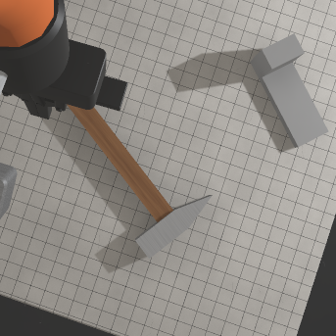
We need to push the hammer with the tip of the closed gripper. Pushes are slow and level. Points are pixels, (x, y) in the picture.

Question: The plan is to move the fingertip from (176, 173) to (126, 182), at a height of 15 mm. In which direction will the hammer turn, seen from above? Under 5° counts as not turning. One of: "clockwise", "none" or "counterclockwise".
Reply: counterclockwise
